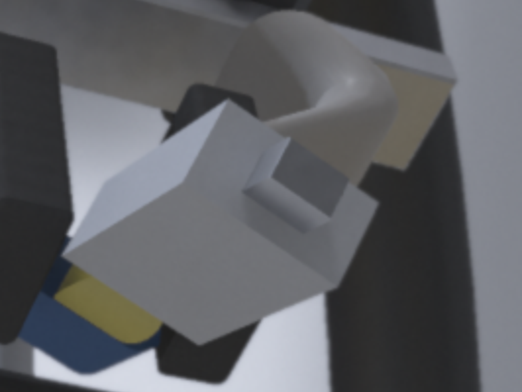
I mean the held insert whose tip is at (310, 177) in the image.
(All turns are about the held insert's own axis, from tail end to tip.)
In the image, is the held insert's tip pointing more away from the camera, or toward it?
Toward
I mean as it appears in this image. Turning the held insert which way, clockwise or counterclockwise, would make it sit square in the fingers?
Counterclockwise
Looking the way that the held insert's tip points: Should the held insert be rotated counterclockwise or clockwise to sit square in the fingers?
Clockwise
